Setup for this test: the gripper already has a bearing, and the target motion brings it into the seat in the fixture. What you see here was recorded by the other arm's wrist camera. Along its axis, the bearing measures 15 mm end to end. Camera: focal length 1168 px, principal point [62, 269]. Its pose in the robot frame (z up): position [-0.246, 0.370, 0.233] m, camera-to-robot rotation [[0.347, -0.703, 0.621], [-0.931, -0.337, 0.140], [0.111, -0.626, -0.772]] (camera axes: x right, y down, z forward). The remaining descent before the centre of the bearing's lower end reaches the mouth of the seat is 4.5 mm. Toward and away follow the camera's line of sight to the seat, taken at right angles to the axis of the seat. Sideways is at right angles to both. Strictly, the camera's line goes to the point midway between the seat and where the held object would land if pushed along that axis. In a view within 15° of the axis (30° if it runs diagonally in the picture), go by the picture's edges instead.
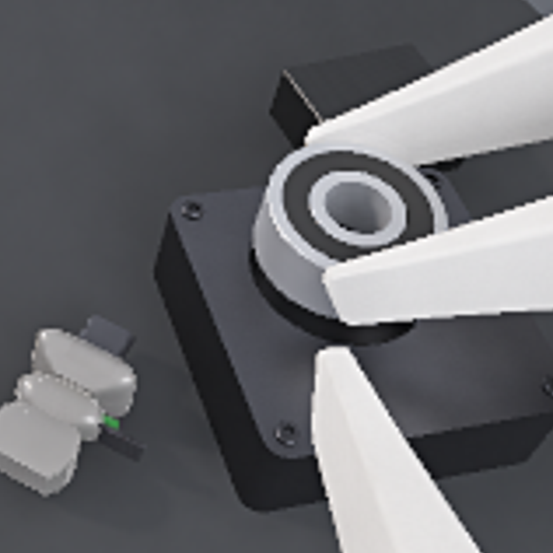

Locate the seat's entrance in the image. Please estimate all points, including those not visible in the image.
[339, 270]

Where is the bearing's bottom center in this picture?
[339, 249]

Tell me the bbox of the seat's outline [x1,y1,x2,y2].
[252, 205, 425, 342]

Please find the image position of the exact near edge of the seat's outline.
[311, 331]

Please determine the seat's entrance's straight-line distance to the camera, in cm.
28.7 cm

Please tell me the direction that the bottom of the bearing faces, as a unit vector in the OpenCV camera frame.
[-0.09, 0.60, 0.79]

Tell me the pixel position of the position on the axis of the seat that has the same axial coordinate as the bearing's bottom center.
[344, 258]

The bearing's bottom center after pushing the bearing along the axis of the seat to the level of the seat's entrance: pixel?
[333, 260]

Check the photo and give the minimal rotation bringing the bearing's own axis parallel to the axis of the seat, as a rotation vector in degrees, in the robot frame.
[0, 2, 0]

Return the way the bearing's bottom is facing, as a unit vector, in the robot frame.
[0.04, -0.01, -1.00]

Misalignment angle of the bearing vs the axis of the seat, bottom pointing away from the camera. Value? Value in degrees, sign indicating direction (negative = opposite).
2

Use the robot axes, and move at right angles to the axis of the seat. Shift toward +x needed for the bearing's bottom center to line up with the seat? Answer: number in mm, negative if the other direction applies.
-2.4

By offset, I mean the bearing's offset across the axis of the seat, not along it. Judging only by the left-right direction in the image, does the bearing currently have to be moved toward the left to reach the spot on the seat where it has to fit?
No

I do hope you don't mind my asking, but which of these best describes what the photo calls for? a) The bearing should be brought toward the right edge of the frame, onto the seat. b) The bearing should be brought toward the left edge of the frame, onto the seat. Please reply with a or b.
a

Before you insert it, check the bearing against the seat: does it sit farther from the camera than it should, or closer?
Farther

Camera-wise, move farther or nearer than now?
Nearer

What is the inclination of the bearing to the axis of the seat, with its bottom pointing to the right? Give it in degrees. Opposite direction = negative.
0
